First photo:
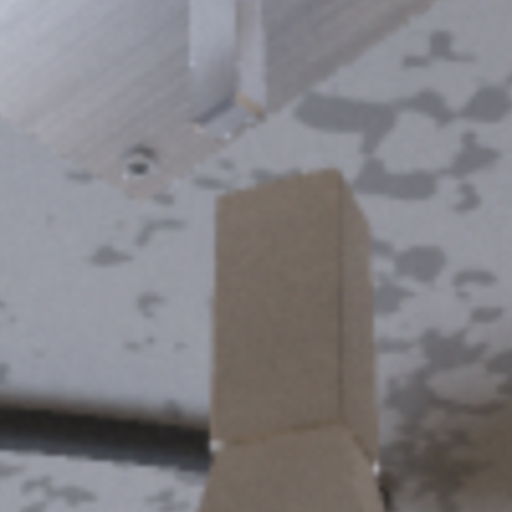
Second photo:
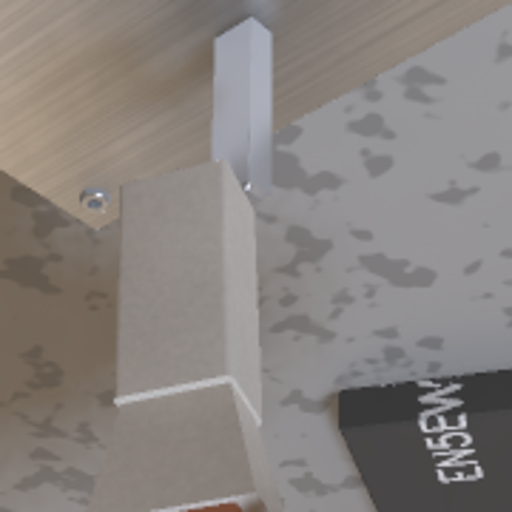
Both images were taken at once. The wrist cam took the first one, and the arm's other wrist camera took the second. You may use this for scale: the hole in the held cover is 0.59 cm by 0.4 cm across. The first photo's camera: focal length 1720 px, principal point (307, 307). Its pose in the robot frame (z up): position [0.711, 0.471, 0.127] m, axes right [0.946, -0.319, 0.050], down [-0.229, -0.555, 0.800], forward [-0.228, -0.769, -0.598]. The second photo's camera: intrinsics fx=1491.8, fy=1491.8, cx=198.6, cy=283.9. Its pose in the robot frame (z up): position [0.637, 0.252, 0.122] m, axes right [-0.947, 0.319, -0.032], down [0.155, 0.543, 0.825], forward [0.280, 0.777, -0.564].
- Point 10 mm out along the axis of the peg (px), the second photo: (238, 282)
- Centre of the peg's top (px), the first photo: (229, 121)
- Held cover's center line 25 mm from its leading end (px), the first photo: (295, 461)
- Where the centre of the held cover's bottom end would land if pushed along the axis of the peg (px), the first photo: (291, 171)
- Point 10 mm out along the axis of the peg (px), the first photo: (231, 212)
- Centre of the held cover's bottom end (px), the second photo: (187, 197)
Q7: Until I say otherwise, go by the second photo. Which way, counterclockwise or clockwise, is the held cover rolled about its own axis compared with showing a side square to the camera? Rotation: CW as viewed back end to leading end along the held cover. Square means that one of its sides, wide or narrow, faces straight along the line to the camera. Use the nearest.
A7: Counterclockwise
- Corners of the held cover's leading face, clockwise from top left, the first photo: (213, 193), (337, 163), (372, 227), (253, 254)
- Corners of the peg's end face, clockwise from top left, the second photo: (210, 205), (248, 185), (269, 200), (231, 220)
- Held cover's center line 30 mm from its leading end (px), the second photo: (189, 464)
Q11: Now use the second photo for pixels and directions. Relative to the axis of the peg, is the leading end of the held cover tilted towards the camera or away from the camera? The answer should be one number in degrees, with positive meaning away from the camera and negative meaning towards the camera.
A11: 1
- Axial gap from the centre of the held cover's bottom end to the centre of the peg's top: 4.5 mm
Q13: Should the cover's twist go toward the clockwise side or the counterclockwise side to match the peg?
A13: counterclockwise
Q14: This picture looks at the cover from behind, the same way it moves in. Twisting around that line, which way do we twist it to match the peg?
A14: Counterclockwise.
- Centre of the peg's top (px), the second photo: (240, 203)
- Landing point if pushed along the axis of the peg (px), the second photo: (189, 161)
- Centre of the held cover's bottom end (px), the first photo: (294, 210)
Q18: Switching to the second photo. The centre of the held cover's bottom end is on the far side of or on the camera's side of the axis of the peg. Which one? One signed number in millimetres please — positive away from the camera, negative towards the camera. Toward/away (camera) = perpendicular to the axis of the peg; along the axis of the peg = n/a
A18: -6.6
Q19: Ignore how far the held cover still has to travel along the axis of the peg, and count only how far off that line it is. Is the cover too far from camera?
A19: No
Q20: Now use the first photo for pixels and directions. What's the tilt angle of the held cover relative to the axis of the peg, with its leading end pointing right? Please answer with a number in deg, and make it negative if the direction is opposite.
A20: 2
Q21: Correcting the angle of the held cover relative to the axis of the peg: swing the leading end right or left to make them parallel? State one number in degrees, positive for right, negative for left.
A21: -2
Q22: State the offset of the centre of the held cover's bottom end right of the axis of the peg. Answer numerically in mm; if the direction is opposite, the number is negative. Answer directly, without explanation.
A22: 5.2
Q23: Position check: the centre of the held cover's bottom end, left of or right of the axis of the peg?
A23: Right
